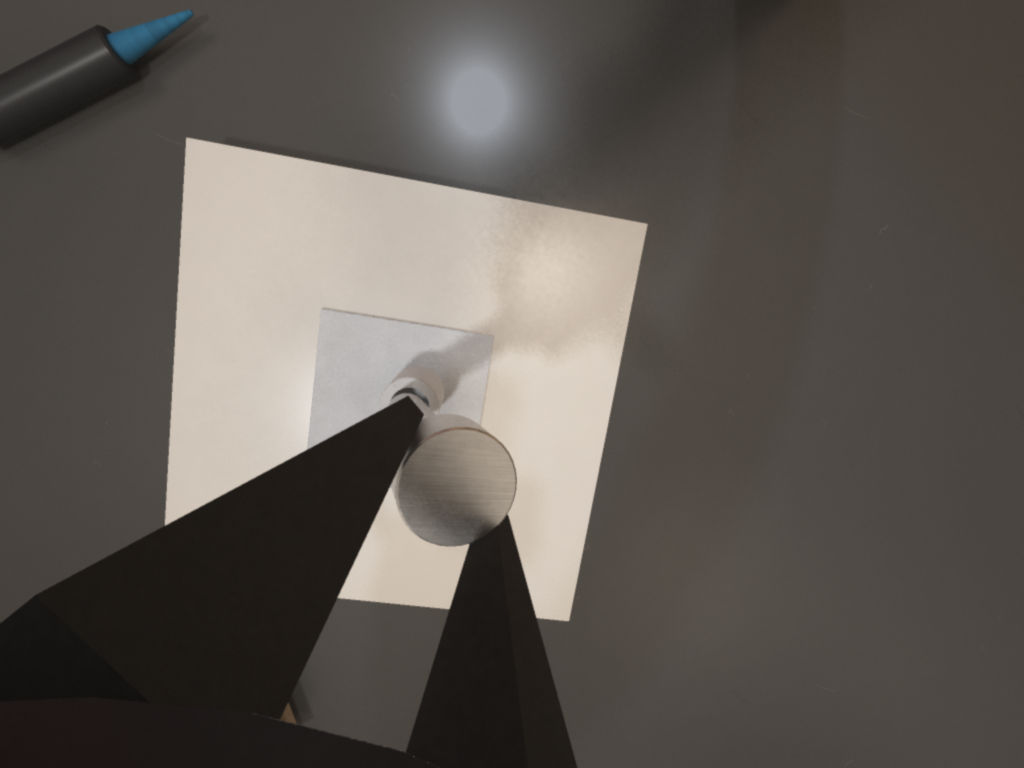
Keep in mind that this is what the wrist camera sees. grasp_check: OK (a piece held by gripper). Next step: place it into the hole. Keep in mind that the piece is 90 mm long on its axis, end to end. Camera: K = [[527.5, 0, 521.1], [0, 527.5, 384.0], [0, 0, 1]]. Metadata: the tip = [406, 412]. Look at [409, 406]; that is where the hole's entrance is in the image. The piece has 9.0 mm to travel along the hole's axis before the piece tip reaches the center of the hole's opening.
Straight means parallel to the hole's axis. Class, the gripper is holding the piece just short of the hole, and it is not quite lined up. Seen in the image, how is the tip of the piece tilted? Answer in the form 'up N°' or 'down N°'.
down 2.6°
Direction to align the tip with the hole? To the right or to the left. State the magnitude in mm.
0 mm
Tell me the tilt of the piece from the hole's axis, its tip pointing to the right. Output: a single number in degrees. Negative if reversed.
-14.4
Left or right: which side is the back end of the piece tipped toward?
Right
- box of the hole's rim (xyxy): [389, 387, 429, 425]
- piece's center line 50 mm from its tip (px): [428, 443]
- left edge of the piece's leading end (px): [386, 413]
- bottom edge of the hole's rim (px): [410, 425]
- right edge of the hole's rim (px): [429, 406]
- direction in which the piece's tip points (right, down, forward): [-0.33, -0.13, 0.94]
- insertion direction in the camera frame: [-0.08, -0.18, 0.98]
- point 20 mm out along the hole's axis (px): [402, 419]
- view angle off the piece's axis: 12.3°
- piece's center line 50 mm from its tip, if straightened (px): [381, 454]
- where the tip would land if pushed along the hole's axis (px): [409, 406]
